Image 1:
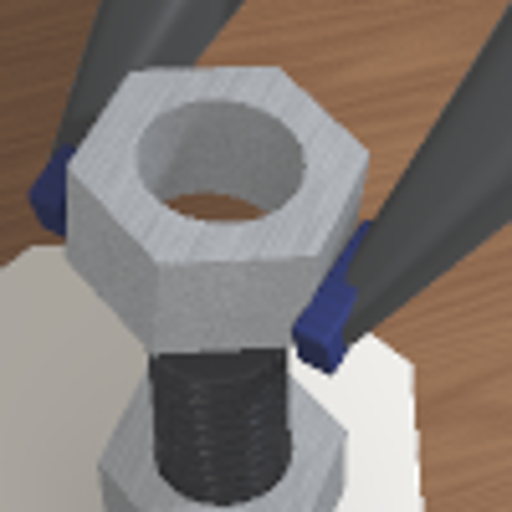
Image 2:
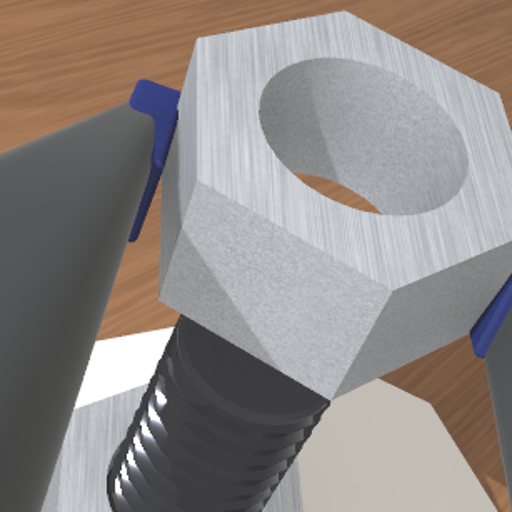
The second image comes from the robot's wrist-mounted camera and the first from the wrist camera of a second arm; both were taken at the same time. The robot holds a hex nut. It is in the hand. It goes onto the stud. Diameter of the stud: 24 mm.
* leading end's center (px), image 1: [210, 252]
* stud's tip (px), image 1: [217, 323]
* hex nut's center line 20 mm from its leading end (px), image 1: [220, 161]
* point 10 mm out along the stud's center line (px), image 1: [215, 284]
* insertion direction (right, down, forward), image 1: [-0.05, 0.58, 0.81]
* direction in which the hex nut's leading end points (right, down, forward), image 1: [-0.15, 0.61, 0.78]
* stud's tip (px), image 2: [262, 345]
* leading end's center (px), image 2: [313, 245]
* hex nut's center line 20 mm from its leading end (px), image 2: [364, 133]
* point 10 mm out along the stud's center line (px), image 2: [287, 298]
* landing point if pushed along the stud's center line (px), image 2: [263, 340]
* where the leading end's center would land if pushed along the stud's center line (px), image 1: [213, 327]

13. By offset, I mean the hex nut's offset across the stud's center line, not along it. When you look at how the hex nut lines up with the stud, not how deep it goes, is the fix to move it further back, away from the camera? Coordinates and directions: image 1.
Yes

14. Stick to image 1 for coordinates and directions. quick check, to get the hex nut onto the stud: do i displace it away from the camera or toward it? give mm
away from the camera, 0.8 mm

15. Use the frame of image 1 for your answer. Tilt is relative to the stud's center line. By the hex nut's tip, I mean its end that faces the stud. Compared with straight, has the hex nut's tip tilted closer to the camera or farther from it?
Closer to the camera.

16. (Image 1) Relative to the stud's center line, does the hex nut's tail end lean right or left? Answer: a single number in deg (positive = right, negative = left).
6

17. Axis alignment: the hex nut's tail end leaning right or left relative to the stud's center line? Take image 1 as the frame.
right

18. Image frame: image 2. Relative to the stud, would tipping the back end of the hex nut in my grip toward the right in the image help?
Yes

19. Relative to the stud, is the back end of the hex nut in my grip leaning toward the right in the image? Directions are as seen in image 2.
No
